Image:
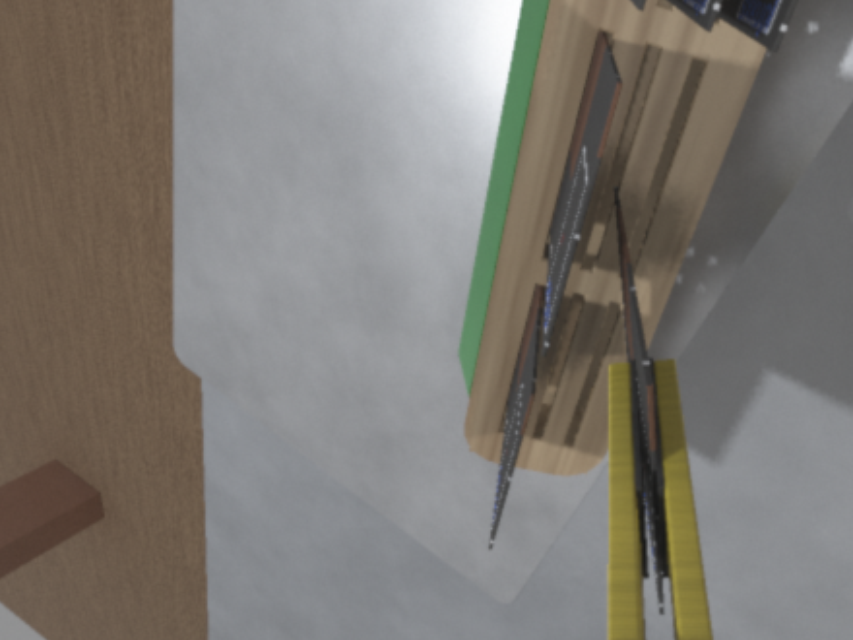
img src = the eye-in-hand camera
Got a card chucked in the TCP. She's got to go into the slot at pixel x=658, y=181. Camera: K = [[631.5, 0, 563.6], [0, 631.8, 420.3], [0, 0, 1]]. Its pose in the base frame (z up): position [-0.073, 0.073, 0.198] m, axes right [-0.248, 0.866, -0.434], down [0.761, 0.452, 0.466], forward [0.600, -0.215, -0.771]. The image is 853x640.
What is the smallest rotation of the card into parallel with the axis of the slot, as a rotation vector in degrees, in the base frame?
[0, 0, 0]
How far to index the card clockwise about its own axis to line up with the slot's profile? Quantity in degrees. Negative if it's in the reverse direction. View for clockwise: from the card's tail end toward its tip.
22
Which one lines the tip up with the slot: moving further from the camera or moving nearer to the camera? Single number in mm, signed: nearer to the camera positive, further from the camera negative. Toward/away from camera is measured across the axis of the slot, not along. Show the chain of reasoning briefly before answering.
Tip at [622, 285], slot at [658, 181]
Gap along the axis ≈ 7.3 mm
Pushed straight in, it lands at [621, 274]
Its miss has a component of 79.4 px further from the camera
Scale that way ≈ 3.56 px/mm
Offset = 79.4 / 3.56 = 22.3 mm
So: 22.3
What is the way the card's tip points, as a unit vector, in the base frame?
[0.00, -0.44, -0.90]
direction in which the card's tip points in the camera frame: [0.01, -0.62, 0.79]
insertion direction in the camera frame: [0.01, -0.62, 0.79]
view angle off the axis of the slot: 19 degrees
